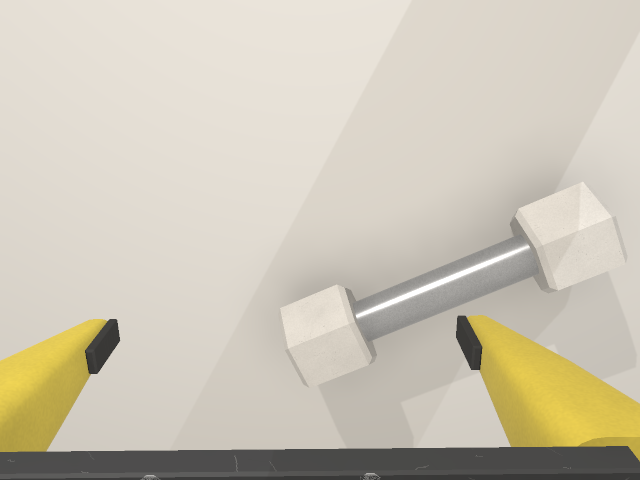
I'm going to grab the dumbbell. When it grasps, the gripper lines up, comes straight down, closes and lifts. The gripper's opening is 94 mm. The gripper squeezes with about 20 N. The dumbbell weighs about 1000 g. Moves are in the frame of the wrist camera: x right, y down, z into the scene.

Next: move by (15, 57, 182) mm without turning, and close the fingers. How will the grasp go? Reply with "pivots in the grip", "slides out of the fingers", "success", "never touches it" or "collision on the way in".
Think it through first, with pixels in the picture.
Open fingertips: (251, 375) and (406, 373)
Their height above the table: 18 mm
Way in: clear.
The fingers overlap it by 17 mm from their tips.
They meet a corner or a slope.
That's too steep for friction to hold.
Answer: slides out of the fingers
